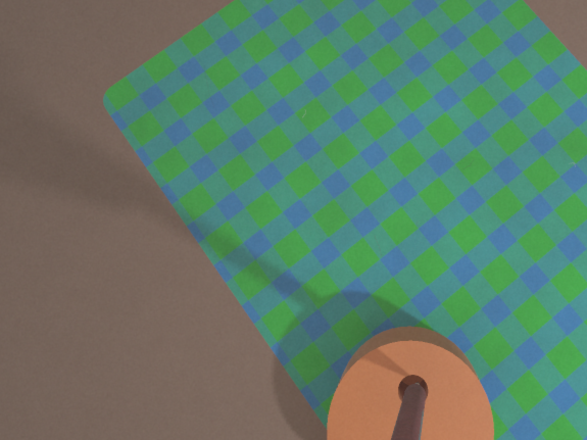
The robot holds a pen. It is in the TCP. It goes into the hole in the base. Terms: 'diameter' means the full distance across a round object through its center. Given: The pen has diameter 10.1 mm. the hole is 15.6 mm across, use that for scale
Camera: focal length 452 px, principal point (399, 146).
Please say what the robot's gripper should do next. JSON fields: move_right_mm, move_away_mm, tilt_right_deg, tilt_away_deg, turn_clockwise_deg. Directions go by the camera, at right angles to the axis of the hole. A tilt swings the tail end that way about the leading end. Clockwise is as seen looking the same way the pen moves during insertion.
{"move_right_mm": -2.7, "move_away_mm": 4.4, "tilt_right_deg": 5, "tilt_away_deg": 4, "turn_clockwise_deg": 0}
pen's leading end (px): (417, 383)
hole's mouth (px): (413, 390)
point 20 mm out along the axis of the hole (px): (413, 405)
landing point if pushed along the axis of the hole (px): (417, 381)
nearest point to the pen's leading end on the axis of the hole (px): (413, 392)
